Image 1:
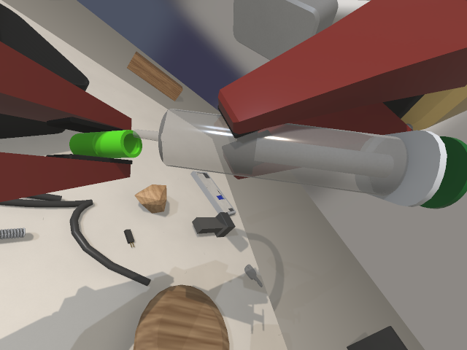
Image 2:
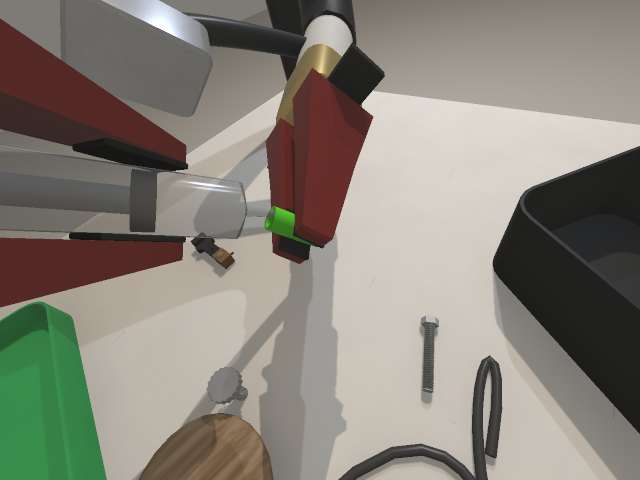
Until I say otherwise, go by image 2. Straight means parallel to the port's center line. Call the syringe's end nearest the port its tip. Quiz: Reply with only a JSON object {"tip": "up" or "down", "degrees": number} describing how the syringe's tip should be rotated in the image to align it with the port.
{"tip": "down", "degrees": 15}
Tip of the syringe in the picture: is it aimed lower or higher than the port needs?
higher
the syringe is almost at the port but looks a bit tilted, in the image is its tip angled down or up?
its tip is angled up.
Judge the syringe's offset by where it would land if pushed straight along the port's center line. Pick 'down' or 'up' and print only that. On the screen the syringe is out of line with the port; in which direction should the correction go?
down
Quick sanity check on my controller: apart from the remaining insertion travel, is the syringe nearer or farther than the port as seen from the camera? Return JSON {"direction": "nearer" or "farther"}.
{"direction": "nearer"}
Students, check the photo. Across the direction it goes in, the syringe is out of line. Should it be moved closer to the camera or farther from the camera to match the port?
Farther
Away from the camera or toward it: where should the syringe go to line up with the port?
Away from it
